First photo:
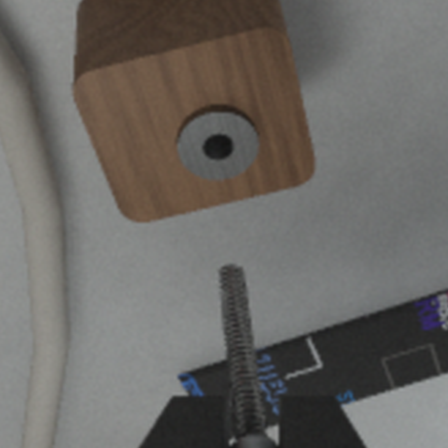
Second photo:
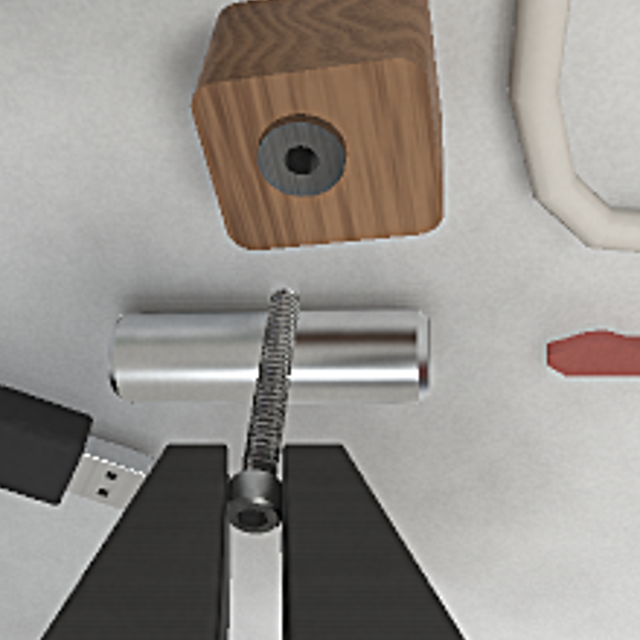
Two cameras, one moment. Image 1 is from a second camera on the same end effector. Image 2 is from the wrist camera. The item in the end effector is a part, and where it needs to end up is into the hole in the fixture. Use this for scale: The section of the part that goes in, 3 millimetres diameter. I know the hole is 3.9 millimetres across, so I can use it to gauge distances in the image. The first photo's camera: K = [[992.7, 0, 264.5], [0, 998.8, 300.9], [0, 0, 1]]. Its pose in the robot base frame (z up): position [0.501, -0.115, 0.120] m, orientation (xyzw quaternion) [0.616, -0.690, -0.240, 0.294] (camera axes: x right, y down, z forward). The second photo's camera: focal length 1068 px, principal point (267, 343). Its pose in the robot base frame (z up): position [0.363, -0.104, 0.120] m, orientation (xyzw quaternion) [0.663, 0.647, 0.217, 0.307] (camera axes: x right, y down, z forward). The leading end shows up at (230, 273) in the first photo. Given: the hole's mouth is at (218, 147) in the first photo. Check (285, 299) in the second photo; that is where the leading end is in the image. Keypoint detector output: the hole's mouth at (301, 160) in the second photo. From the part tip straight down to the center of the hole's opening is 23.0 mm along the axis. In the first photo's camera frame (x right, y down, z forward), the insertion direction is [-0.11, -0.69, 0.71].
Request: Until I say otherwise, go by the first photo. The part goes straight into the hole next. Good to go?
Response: Yes. It's lined up and straight, so slide it straight in.
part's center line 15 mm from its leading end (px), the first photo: (244, 381)
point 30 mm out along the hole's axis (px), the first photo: (241, 322)
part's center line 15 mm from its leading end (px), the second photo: (268, 413)
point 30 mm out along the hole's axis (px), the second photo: (272, 346)
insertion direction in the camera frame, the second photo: [0.11, -0.69, 0.72]
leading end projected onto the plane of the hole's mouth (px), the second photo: (305, 163)
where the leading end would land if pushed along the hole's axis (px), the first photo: (214, 145)
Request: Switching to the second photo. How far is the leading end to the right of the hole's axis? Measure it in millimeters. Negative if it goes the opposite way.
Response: 1
